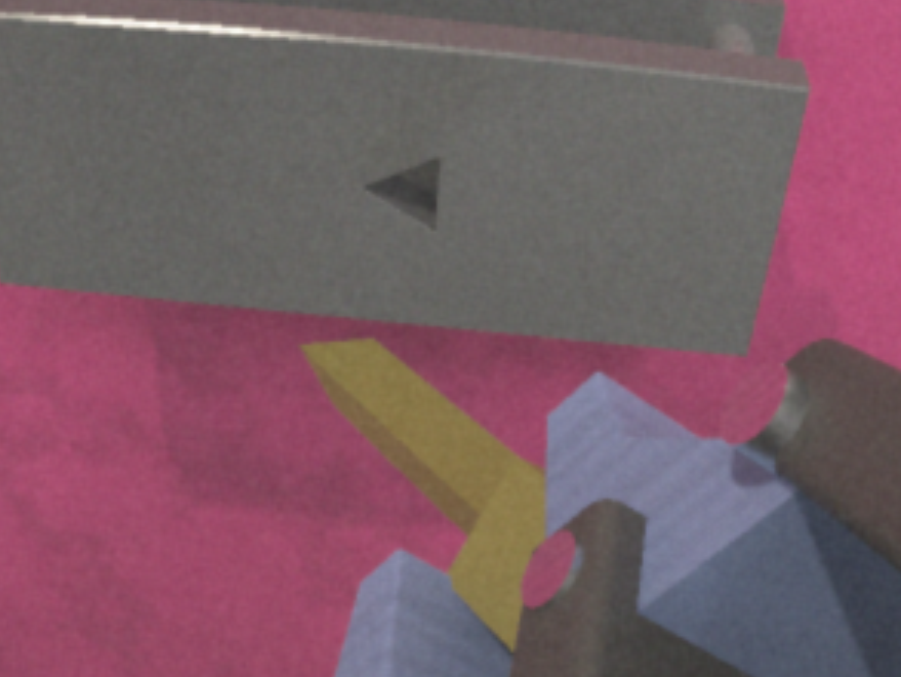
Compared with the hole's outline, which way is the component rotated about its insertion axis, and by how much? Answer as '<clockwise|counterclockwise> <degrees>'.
clockwise 34
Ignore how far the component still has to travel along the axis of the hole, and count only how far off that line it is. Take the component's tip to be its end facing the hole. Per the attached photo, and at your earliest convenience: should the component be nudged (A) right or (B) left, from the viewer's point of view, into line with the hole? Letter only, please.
A
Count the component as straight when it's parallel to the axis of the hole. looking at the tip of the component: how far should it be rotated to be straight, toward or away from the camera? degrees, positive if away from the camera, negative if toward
-24°
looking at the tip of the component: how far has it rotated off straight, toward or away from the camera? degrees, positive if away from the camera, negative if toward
+24°
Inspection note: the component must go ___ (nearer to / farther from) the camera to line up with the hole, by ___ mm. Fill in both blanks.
Nearer to, 11 mm
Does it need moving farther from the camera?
No.
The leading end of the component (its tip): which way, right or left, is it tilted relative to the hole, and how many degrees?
Left, 25°
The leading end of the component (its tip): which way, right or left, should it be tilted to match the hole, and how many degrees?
Right, 25°
